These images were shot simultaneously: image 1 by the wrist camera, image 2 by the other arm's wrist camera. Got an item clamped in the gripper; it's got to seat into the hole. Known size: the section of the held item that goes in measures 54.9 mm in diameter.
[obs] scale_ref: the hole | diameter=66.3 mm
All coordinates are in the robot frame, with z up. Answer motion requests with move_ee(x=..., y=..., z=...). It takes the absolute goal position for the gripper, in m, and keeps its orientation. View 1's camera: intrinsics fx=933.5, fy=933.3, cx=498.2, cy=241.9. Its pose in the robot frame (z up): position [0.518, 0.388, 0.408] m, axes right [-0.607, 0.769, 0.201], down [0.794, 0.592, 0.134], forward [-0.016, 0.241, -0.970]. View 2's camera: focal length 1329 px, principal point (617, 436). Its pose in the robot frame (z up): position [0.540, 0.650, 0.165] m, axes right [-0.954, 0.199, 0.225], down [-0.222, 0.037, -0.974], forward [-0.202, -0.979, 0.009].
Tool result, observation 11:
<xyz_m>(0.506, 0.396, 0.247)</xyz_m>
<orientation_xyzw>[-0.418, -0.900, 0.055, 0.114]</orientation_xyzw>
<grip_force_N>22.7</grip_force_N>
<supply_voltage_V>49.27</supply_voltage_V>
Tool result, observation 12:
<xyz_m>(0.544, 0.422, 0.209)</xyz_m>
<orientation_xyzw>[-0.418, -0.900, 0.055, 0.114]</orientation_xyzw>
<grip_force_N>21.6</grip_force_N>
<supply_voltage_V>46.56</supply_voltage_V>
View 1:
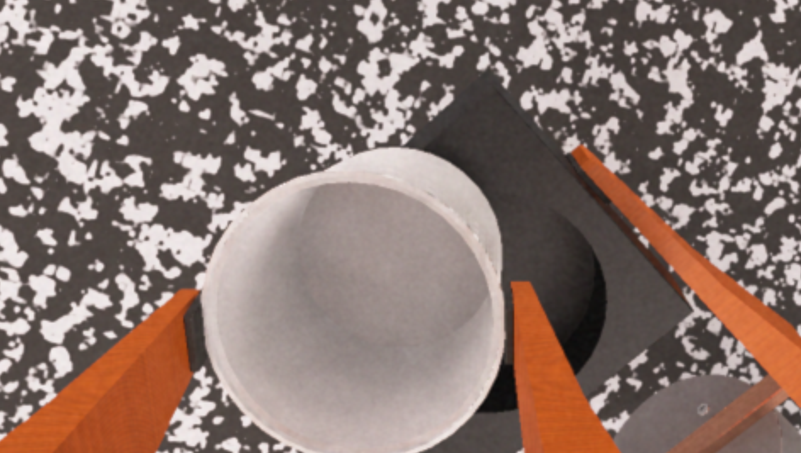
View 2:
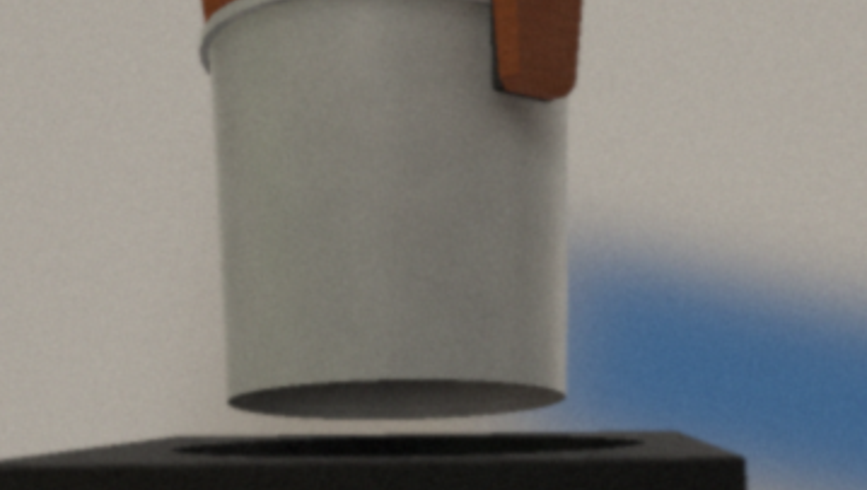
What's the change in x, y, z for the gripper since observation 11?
(0.038, 0.026, -0.038)
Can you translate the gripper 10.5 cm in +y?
move_ee(x=0.544, y=0.527, z=0.209)
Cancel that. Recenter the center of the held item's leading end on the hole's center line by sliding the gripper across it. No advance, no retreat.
move_ee(x=0.543, y=0.453, z=0.209)
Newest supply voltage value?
46.56 V
